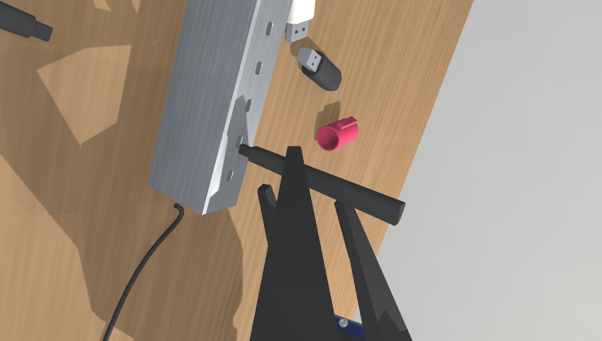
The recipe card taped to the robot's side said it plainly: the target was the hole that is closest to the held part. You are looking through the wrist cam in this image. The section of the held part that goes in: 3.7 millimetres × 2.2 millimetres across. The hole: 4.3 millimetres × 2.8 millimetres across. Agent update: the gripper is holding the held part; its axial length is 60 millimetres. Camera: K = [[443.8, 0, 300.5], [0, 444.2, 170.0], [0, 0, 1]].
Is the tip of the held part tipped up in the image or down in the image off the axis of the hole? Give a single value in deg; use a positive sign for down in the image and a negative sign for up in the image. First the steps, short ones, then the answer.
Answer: Tip at [240, 148]
50 mm back along its center line: [368, 201]
If it were straight, that would be at [367, 205]
The difference has a component of 4.1 px up in the image
At about 3.24 px/mm, that's 4.1 / 3.24 = 1.3 mm
Its rear end leans asin(1.3 / 50) = 1° that way, so its tip points down in the image
Final answer: 1
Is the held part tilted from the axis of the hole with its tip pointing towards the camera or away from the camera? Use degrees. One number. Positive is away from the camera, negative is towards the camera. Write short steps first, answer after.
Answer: Tip at [240, 148]
50 mm back along its center line: [368, 201]
If it were straight, that would be at [367, 205]
The difference has a component of 0.3 px towards the camera
At about 0.79 px/mm, that's 0.3 / 0.79 = 0.4 mm
Its rear end leans asin(0.4 / 50) = 0° that way
Final answer: 0
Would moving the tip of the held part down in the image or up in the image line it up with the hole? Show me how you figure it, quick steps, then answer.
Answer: Tip at [240, 148], hole at [239, 141]
Gap along the axis ≈ 0.2 mm
Pushed straight in, it lands at [240, 148]
Its miss has a component of 5.7 px down in the image
Scale that way ≈ 2.84 px/mm
Offset = 5.7 / 2.84 = 2.0 mm
Final answer: Up
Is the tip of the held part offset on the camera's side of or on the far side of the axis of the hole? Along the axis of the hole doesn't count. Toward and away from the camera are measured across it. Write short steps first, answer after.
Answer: Tip at [240, 148], hole at [239, 141]
Gap along the axis ≈ 0.2 mm
Pushed straight in, it lands at [240, 148]
Its miss has a component of 4.0 px away from the camera
Scale that way ≈ 1.52 px/mm
Offset = 4.0 / 1.52 = 2.6 mm
Final answer: Far side
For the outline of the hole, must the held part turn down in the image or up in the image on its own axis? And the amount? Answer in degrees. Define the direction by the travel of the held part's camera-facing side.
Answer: Hard to tell from this view: somewhere between 32 degrees up and 9 degrees down. A closer look or another angle would help.
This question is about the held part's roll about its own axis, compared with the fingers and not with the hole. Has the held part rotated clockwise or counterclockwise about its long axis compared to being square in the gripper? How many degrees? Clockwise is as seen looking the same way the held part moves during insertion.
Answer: Hard to tell from this view: somewhere between 53 degrees clockwise and 12 degrees clockwise. I'd look again from closer, or from another side.
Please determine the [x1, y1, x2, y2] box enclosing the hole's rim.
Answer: [235, 135, 242, 147]
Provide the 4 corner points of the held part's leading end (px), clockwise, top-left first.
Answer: [240, 143], [243, 143], [241, 153], [237, 153]
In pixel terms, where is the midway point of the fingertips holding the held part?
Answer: [294, 163]
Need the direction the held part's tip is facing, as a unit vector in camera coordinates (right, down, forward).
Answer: [-0.85, -0.35, 0.41]
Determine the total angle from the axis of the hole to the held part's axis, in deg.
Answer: 2 degrees
